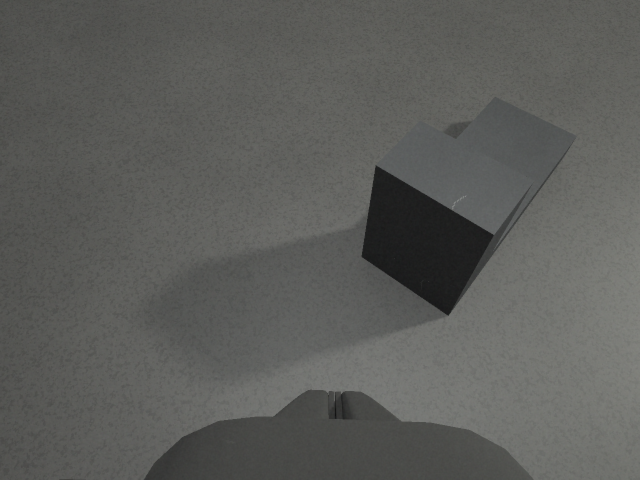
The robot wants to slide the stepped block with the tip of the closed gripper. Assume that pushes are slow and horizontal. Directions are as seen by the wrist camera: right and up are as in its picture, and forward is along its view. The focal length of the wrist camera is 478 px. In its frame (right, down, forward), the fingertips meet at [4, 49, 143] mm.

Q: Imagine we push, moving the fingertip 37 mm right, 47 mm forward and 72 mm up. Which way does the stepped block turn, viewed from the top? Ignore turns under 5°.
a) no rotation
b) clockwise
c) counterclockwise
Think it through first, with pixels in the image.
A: The push goes from [334, 402] to [424, 181].
In the image, it goes mostly up.
The center of mass is at [461, 201]. Projected to the push's height, it's at [473, 170].
The push's line passes left of the center of mass.
Pushing up, left of the center of mass, turns it clockwise.
Answer: b

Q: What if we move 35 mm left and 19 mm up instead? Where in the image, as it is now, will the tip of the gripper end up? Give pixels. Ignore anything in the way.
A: [217, 339]

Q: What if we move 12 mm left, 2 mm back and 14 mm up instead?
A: [294, 356]

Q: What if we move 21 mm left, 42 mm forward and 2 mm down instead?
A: [275, 370]

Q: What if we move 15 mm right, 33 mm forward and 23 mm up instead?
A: [373, 308]

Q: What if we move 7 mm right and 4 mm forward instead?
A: [357, 398]

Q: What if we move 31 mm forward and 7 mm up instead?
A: [331, 355]
